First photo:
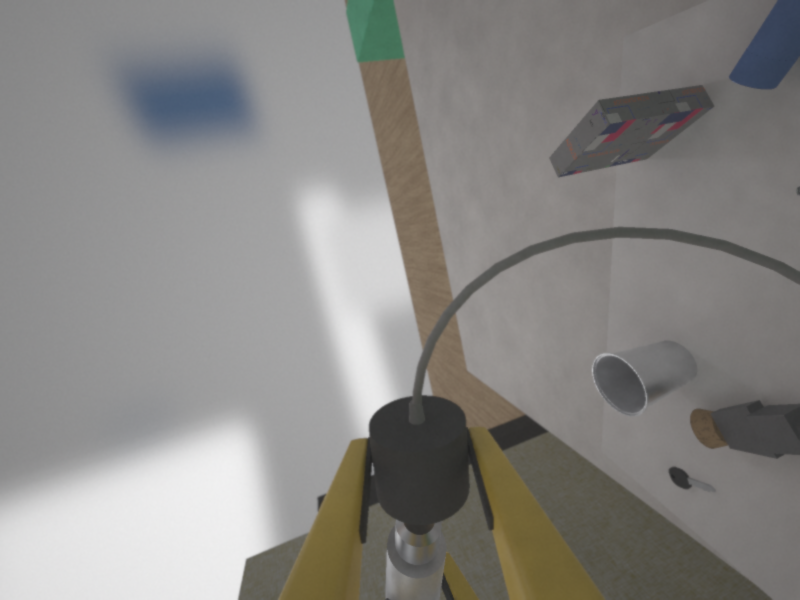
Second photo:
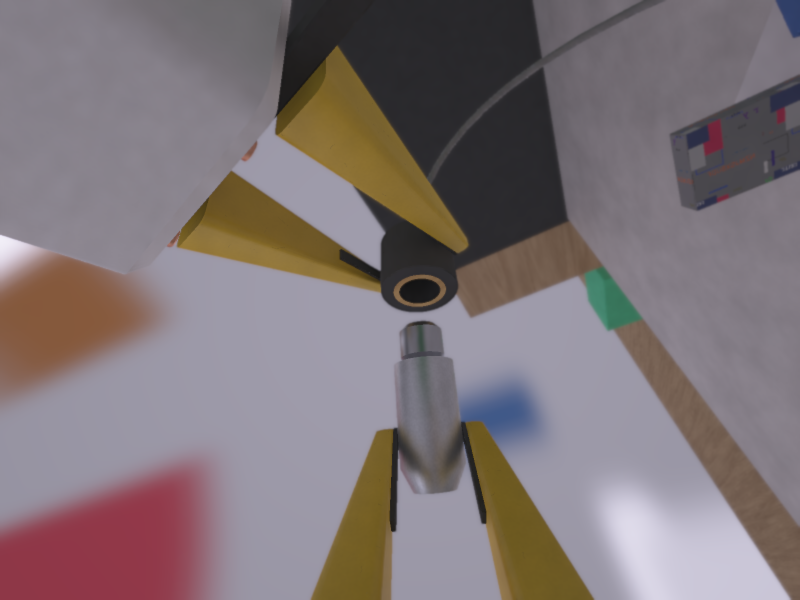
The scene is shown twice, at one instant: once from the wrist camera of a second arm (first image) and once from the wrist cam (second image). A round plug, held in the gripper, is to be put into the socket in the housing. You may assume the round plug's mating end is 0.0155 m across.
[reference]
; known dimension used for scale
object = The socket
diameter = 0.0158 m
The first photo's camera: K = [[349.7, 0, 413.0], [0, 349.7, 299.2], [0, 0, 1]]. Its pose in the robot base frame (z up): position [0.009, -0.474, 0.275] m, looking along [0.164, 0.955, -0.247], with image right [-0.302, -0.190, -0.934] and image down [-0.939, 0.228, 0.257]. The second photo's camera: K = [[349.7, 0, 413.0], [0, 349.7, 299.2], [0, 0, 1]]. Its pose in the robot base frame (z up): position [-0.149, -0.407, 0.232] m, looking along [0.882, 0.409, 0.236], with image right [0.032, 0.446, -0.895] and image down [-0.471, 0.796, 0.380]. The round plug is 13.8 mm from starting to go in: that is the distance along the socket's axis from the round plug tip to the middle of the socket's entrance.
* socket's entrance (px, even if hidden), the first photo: (423, 486)
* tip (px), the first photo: (419, 518)
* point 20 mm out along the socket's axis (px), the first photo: (427, 536)
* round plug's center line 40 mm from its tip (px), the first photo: (413, 587)
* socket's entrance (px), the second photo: (419, 291)
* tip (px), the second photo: (419, 325)
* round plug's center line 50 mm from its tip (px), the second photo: (434, 478)
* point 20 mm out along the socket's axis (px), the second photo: (423, 337)
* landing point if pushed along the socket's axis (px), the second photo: (417, 295)
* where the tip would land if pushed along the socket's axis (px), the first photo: (415, 483)
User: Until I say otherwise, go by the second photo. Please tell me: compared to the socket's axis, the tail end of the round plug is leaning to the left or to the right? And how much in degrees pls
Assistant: 0°
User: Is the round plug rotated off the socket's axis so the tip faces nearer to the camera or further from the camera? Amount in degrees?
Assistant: nearer, 13°
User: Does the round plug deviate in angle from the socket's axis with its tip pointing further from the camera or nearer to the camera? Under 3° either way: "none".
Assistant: nearer
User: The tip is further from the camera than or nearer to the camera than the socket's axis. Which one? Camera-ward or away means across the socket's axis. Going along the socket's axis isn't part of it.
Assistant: further
